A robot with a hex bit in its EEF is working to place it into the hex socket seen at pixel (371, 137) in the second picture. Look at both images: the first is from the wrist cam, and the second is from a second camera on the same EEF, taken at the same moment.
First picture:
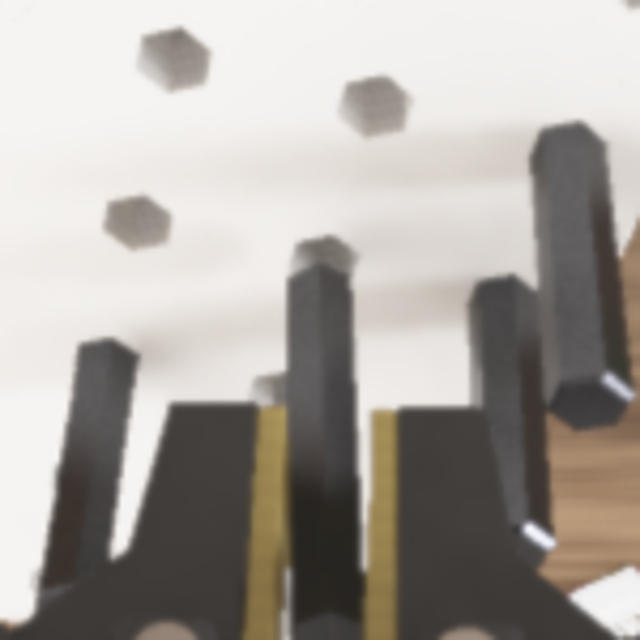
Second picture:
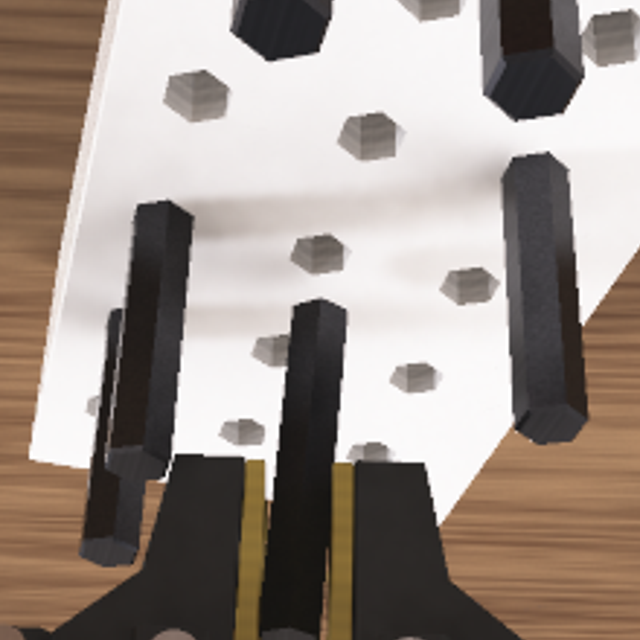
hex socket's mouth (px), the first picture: (280, 394)
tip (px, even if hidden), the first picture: (319, 287)
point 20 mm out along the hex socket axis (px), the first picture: (269, 548)
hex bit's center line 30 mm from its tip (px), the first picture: (325, 543)
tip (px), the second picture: (320, 314)
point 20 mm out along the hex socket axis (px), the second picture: (369, 295)
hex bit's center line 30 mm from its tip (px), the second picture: (296, 555)
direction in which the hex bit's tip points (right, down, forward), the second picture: [0.07, -0.87, 0.49]
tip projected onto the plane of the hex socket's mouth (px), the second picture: (322, 269)
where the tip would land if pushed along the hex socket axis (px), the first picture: (321, 241)

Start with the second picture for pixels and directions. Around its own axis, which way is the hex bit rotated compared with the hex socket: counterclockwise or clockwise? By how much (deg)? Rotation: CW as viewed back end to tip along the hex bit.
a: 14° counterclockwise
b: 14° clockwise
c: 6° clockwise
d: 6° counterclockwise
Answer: a

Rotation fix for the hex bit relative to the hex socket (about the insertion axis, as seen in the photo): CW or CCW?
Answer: CW

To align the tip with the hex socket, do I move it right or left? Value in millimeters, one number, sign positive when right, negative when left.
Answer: 4.9

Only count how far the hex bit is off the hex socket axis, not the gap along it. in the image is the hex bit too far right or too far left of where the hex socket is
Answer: too far left

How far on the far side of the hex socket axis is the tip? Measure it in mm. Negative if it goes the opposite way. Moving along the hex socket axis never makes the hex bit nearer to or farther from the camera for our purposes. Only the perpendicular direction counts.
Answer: 20.3

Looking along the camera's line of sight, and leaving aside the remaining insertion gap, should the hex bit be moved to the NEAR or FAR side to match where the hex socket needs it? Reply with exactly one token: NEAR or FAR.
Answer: NEAR

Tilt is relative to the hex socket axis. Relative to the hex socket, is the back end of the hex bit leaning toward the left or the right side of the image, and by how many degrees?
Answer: Toward the left side, 3 degrees

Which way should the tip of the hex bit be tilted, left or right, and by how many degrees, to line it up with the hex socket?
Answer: Left, 3 degrees

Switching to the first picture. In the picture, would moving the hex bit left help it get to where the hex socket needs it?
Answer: Yes

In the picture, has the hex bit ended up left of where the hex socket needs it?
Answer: No
